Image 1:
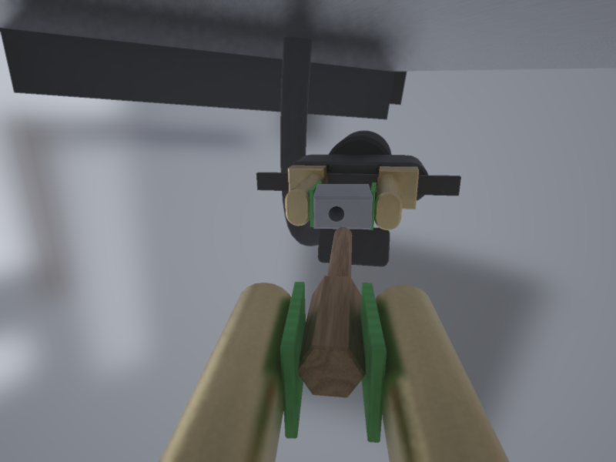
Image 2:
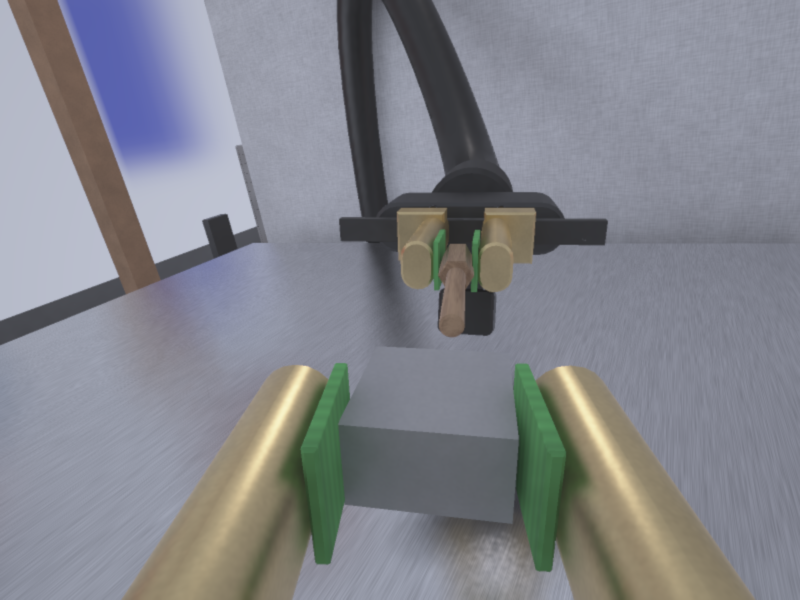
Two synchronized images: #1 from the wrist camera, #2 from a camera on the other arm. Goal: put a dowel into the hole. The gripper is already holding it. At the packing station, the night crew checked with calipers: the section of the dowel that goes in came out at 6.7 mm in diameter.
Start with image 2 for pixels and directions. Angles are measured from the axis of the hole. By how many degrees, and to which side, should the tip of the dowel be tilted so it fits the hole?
1.7° to the left
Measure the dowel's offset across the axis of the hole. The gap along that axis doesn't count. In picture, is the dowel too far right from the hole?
Yes
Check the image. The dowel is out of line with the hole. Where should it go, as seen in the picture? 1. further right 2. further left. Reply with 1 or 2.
2
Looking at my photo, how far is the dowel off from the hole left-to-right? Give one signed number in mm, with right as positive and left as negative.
+3 mm
